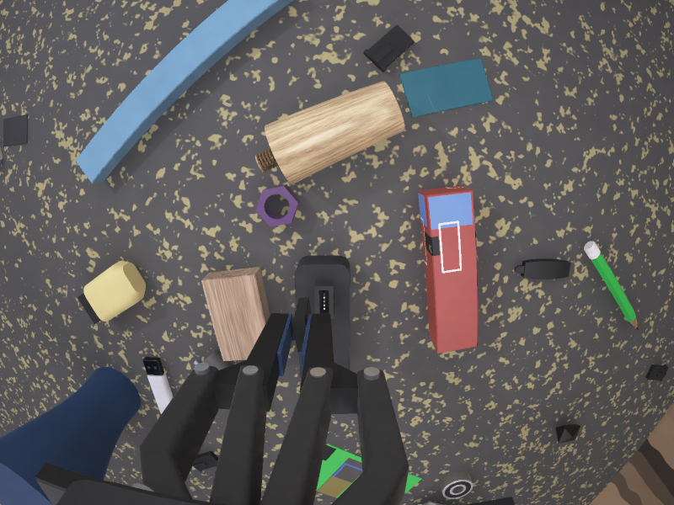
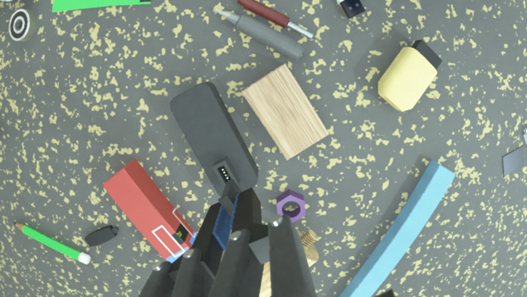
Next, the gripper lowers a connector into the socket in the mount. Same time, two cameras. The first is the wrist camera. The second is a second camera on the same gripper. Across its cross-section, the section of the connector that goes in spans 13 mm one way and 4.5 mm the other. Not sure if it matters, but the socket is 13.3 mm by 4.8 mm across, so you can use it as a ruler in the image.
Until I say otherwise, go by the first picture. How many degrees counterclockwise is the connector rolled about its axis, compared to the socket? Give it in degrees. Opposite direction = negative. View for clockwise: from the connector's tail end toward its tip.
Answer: 7
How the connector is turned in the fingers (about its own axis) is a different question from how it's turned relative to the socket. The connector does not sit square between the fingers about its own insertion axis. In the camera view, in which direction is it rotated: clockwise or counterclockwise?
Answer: Counterclockwise
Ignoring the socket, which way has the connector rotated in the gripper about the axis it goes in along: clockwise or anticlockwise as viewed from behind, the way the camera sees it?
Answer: anticlockwise
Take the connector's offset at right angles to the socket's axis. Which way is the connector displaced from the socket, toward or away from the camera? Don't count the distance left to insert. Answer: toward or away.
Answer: toward
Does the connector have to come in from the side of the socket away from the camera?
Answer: No
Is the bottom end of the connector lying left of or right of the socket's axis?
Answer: Left
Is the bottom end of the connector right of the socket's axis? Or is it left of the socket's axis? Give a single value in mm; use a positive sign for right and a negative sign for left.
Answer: -8
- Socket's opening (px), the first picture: x=324, y=302
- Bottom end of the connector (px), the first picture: x=306, y=310
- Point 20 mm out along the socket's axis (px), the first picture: x=322, y=320
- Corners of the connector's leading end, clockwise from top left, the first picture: x=298, y=297, x=308, y=296, x=313, y=323, x=303, y=324
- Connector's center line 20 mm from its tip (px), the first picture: x=301, y=331
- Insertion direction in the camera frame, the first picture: [0.01, -0.27, 0.96]
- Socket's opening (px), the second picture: x=225, y=176
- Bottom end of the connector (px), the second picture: x=236, y=189
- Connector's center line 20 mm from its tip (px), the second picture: x=232, y=206
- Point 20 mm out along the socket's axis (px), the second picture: x=220, y=189
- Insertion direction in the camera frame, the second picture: [0.01, -0.27, 0.96]
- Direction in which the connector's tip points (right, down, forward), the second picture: [0.01, -0.27, 0.96]
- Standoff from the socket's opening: 19 mm
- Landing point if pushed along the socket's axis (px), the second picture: x=239, y=177
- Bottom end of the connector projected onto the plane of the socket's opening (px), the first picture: x=309, y=294
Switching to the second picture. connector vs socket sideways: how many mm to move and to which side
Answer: 8 mm, left
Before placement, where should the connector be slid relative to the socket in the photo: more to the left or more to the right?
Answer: It should be slid more to the left.
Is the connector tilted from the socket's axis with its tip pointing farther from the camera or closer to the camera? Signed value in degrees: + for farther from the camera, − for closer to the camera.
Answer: 0
